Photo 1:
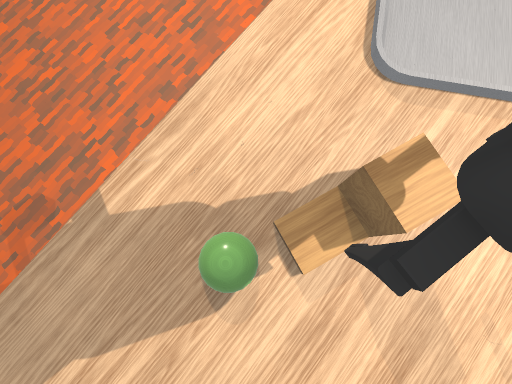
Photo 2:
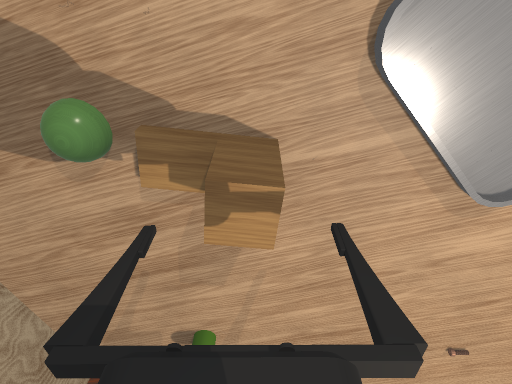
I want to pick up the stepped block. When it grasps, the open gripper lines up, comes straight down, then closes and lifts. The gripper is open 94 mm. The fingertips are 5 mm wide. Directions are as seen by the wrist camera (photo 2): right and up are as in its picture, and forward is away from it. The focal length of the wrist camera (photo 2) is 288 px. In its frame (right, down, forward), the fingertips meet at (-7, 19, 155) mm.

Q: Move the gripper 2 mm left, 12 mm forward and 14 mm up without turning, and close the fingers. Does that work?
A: Yes

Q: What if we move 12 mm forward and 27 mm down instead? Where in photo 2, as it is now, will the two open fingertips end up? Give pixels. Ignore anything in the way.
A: (163, 272) and (325, 271)

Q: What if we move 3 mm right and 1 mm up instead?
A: (161, 226) and (336, 224)

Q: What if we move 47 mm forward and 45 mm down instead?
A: (179, 282) and (313, 281)

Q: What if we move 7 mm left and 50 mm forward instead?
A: (171, 219) and (303, 217)

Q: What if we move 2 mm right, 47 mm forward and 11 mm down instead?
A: (183, 235) and (316, 233)

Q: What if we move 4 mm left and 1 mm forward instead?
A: (150, 227) and (323, 225)

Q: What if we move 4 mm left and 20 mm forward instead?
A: (160, 223) and (314, 221)
